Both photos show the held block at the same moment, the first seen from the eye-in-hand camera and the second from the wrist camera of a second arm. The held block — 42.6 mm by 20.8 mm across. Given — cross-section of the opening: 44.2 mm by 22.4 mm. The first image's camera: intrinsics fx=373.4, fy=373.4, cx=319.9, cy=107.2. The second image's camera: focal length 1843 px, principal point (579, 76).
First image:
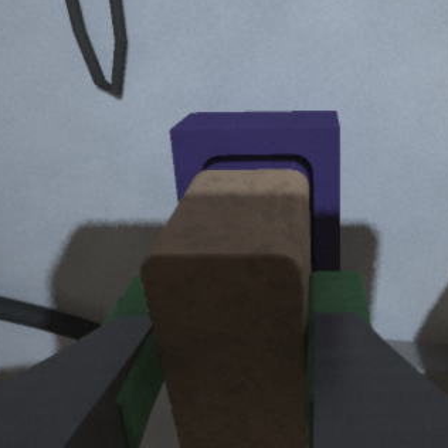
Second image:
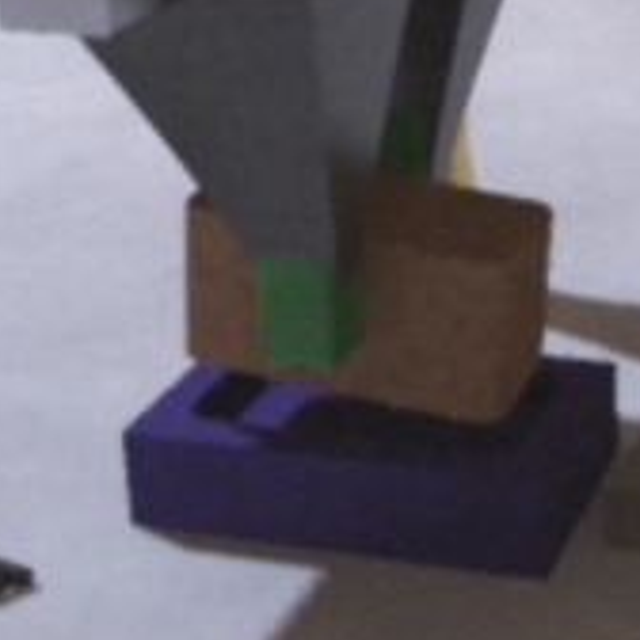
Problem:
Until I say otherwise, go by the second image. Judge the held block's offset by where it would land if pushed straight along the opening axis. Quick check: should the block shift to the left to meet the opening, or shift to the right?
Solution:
It should shift to the right.
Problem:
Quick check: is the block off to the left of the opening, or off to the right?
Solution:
It's off to the left.
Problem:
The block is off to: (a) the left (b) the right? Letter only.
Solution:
a
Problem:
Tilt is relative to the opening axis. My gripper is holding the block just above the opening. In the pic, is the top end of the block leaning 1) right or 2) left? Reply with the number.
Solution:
1
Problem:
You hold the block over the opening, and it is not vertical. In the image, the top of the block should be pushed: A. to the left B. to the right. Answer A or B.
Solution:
A
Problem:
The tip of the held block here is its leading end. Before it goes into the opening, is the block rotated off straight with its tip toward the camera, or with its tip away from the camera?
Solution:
It's rotated with its tip away from the camera.
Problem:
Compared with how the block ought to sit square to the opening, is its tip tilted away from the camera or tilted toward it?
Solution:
Away from the camera
